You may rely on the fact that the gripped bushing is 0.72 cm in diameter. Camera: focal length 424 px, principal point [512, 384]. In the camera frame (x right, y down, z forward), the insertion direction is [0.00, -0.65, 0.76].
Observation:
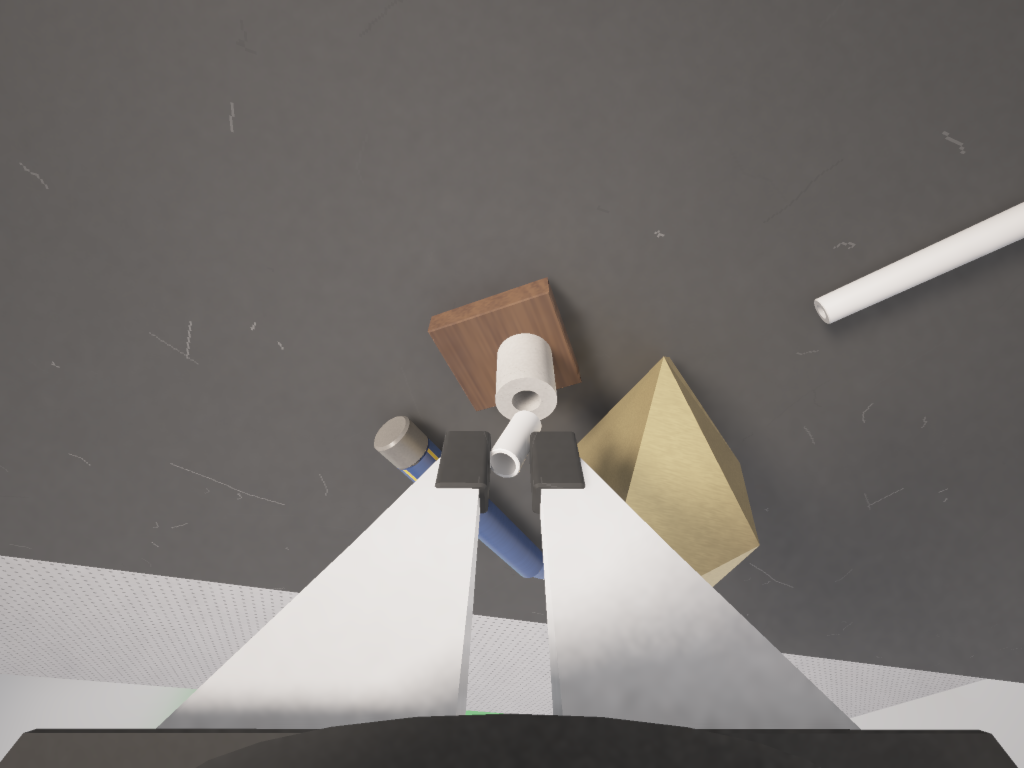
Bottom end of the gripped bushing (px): [526, 423]
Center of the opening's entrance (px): [526, 401]
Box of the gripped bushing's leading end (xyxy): [512, 410, 541, 436]
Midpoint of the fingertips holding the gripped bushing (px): [510, 444]
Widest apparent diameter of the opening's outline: 29 px
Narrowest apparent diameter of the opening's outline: 21 px
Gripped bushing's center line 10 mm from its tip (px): [513, 447]
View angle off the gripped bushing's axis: 36°
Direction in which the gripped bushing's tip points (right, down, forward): [0.33, -0.43, 0.84]
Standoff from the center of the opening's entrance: 17.9 mm
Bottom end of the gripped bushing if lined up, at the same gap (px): [528, 449]
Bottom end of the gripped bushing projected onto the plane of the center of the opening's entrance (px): [524, 375]

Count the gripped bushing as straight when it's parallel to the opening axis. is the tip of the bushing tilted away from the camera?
yes

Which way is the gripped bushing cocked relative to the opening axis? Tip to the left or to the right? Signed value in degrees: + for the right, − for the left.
+18

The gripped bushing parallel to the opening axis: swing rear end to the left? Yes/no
No

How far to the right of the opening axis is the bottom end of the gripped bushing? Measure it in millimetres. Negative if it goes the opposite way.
-0.1

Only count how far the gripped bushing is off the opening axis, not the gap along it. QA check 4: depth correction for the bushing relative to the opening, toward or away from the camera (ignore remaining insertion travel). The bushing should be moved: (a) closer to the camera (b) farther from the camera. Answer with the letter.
b

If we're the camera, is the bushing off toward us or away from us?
toward us
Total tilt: 23°
